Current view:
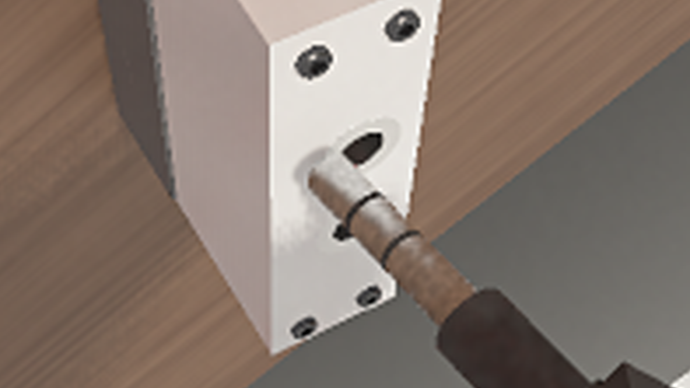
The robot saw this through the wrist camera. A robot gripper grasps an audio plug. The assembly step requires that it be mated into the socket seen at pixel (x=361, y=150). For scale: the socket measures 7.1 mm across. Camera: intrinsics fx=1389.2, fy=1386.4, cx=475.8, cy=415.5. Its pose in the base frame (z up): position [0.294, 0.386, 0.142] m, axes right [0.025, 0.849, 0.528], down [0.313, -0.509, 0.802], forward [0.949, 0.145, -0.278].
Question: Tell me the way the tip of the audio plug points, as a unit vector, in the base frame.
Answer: [0.15, -0.13, -0.98]

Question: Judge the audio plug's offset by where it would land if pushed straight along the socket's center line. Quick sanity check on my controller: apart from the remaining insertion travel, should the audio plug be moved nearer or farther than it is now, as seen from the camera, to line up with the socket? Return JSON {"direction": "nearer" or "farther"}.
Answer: {"direction": "farther"}

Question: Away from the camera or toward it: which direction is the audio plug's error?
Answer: Toward the camera.

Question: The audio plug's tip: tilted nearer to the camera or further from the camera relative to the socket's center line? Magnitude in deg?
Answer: Further, 7 deg

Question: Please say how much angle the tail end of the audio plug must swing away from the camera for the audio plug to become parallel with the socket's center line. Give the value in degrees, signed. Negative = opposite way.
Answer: 7

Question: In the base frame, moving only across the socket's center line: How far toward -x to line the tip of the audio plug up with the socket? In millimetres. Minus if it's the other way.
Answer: -5

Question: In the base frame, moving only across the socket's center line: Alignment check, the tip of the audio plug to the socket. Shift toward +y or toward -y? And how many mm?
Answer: +y, 6 mm

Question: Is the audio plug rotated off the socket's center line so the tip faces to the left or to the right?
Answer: Left

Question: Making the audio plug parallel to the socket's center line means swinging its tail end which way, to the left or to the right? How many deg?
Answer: Left, 9 deg
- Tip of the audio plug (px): (323, 169)
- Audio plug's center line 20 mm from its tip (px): (418, 268)
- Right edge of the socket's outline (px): (383, 135)
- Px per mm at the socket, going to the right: 7.5
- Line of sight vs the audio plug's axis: 55 deg
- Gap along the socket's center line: 3 mm
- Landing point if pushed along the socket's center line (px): (313, 154)
